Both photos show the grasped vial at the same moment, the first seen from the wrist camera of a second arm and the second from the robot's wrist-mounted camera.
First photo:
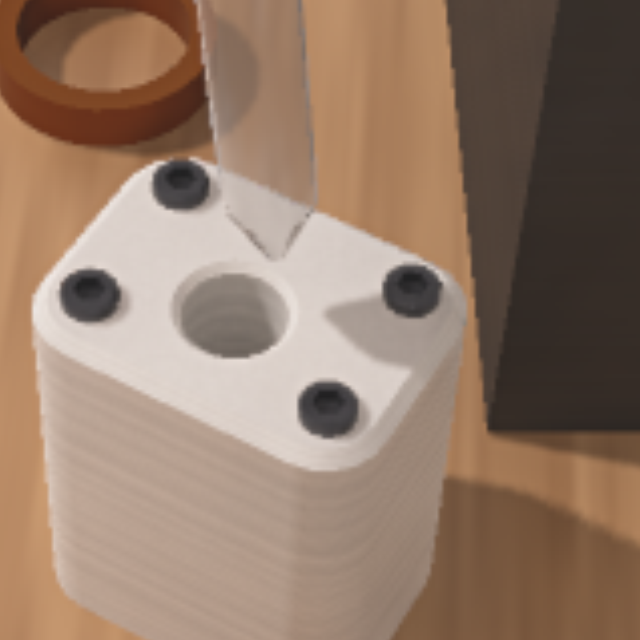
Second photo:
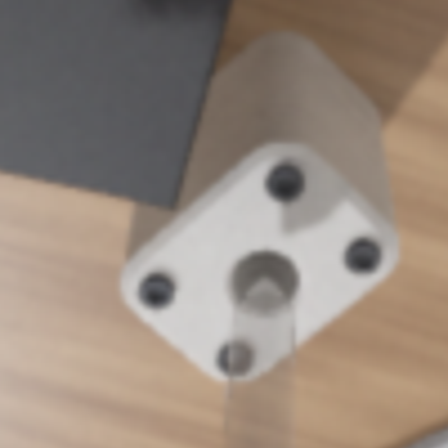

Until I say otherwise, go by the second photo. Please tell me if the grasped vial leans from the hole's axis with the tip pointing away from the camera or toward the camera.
toward

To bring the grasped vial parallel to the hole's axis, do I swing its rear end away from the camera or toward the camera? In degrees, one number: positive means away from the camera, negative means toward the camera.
-5.2

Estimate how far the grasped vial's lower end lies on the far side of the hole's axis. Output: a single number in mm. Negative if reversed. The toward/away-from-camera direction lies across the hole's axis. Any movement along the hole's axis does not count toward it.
-3.7

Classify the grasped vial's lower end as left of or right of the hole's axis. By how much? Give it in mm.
left, 0.1 mm

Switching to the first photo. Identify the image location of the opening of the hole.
[235, 309]

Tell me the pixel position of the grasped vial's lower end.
[275, 252]

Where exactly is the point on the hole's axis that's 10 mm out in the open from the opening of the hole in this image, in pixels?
[236, 237]

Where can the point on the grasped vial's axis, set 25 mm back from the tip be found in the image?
[254, 50]

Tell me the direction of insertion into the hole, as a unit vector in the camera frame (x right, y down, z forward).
[-0.06, 0.61, 0.79]

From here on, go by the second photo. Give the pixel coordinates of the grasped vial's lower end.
[264, 284]

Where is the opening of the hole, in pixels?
[265, 283]

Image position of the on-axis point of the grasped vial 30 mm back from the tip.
[258, 429]

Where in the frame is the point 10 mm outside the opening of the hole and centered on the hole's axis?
[265, 320]

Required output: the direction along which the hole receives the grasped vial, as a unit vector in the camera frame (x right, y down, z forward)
[0.00, -0.66, 0.75]

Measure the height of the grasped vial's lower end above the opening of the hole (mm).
6.8 mm

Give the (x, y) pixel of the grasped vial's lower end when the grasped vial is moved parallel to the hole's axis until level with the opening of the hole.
[265, 260]

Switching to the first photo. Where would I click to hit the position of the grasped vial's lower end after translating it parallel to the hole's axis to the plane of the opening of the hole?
[273, 300]

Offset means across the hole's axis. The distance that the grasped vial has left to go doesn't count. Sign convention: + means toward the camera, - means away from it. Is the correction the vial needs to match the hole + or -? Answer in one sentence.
The correction is +.

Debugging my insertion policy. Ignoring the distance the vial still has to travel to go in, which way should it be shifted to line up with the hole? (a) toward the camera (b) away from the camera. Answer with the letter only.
a

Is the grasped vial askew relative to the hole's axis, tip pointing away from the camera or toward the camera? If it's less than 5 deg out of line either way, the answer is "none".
none
